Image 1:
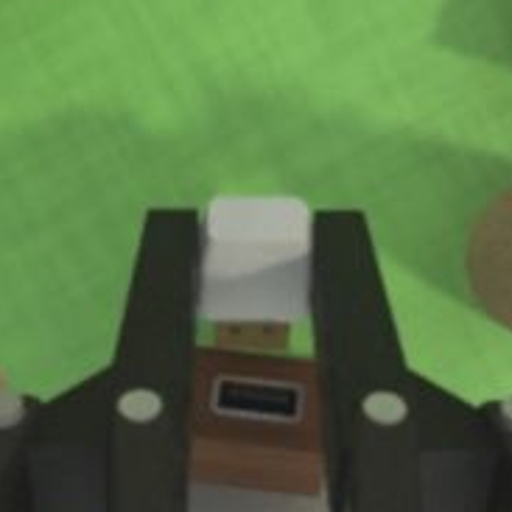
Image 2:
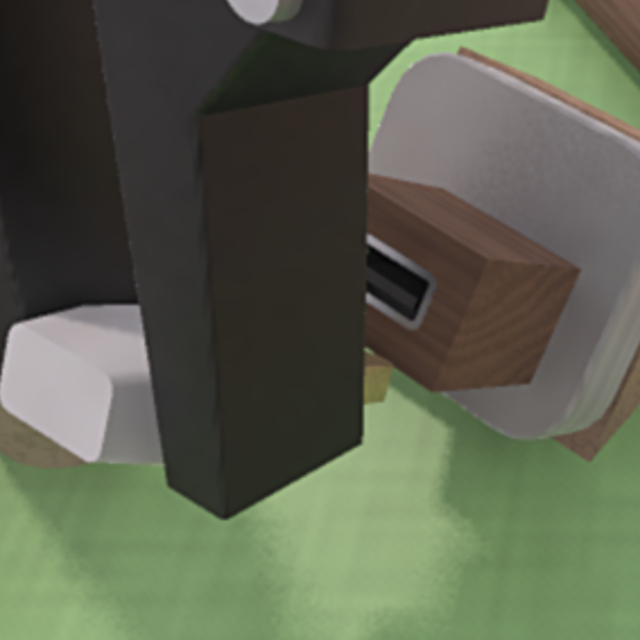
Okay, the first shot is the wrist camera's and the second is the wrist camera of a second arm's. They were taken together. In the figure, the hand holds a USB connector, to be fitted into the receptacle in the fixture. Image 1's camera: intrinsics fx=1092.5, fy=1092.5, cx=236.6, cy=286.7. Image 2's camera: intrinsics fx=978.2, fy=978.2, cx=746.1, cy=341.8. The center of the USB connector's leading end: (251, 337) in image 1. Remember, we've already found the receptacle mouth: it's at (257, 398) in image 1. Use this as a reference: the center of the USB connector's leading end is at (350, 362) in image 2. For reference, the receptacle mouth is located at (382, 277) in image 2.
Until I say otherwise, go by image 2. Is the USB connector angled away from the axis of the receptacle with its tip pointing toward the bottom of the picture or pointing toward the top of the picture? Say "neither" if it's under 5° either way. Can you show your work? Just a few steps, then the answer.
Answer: Tip at (350, 362)
30 mm back along its center line: (67, 390)
If it were straight, that would be at (72, 374)
The difference has a component of 16.4 px toward the bottom of the picture
At about 12.32 px/mm, that's 16.4 / 12.32 = 1.3 mm
Its tail end leans asin(1.3 / 30) = 2° that way, so its tip points toward the top of the picture
Answer: neither

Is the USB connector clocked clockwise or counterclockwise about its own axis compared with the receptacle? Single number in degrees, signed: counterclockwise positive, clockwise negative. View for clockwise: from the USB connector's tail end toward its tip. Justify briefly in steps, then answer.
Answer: Across its tip, its midline runs from (345, 381) to (355, 343)
Matched to the receptacle, that would run from (343, 380) to (357, 344)
So it's rolled about 7° counterclockwise
Answer: 7

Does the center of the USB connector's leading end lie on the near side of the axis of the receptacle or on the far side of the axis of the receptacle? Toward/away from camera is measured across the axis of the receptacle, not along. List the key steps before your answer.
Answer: Image 2: tip at (350, 362), receptacle at (382, 277)
Image 1: tip at (251, 337), receptacle at (257, 398)
Let g be the gap along the axis, d the offset away from image 2's camera, and s the offset downward in image 2
s ≈ 9.5 mm
In image 2 it looks 2.8 mm out along the axis: 0.68 g + 0.74 d - 0.04 s = 2.8
In image 1 it looks -1.7 mm across the axis (right is positive): 0.92 d - 0.4 s = -1.7
Solving: g = 2.2 mm, d = 2.3 mm
Answer: far side
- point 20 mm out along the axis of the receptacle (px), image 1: (261, 337)
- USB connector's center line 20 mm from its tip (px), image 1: (254, 265)
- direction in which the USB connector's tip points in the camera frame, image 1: [-0.02, 0.56, 0.83]
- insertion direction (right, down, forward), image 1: [-0.01, 0.52, 0.85]
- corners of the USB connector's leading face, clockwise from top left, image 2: (316, 324), (395, 363), (385, 402), (307, 362)
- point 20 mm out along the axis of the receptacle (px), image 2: (224, 266)
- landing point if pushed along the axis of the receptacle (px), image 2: (365, 362)
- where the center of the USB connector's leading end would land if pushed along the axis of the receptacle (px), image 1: (250, 344)

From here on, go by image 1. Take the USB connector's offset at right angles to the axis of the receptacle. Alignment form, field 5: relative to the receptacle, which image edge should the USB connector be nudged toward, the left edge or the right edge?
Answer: Right edge

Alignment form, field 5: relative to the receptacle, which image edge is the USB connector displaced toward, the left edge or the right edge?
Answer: Left edge

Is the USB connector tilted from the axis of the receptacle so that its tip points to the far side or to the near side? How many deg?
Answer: near side, 3°

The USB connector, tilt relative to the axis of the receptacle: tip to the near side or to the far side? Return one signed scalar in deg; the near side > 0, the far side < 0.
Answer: 3
